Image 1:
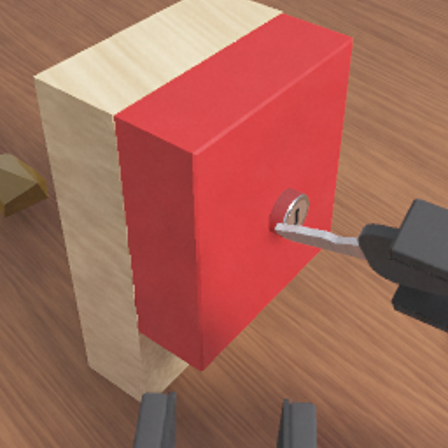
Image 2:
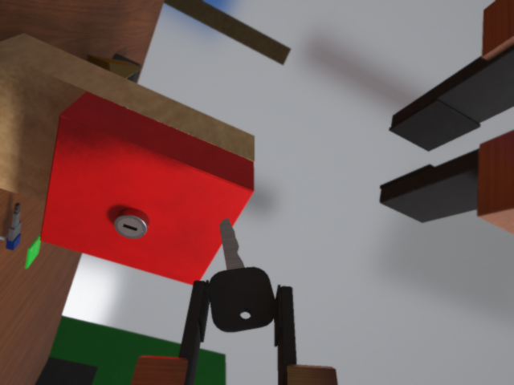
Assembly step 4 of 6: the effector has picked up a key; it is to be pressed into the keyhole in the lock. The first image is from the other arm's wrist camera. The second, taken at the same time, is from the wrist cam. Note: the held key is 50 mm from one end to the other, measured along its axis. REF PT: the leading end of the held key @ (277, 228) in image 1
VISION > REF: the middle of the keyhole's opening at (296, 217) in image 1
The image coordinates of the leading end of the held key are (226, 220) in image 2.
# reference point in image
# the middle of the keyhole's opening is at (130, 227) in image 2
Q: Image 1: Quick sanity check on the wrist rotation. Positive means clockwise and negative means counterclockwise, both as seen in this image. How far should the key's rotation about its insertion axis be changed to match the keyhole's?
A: 23°
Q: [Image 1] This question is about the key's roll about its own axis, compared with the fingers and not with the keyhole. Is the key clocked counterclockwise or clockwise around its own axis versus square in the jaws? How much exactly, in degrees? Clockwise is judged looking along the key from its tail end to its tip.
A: Clockwise, 1 deg
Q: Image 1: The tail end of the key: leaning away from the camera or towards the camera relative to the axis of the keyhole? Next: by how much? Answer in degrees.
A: Towards, 9 deg
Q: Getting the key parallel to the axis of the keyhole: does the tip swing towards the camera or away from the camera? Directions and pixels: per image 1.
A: Towards
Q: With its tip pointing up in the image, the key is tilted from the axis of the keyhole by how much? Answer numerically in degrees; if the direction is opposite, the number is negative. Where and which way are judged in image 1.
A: -11
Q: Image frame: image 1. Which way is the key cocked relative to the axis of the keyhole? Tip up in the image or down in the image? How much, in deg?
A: Down, 11 deg
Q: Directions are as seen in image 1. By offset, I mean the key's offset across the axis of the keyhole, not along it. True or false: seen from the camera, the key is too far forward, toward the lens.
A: True
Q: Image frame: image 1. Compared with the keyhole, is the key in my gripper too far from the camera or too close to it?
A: It's too close to the camera.
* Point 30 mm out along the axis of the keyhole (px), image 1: (370, 253)
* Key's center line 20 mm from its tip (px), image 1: (342, 243)
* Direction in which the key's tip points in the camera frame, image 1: [-0.81, -0.18, 0.56]
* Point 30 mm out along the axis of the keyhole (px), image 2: (111, 270)
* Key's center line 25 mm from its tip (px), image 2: (235, 266)
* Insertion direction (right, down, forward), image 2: [-0.01, -0.59, 0.81]
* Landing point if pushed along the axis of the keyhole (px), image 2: (229, 192)
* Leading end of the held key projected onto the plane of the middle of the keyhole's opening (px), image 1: (216, 196)
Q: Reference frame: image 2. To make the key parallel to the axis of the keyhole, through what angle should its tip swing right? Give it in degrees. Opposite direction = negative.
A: 14
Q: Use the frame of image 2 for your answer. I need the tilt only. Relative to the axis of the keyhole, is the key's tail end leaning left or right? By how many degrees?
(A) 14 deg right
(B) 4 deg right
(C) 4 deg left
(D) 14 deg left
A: A
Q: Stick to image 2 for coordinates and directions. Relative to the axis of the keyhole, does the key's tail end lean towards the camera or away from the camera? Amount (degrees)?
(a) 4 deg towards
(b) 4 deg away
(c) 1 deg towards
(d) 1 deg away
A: b
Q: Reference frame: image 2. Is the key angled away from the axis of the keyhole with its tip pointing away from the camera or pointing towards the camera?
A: Towards
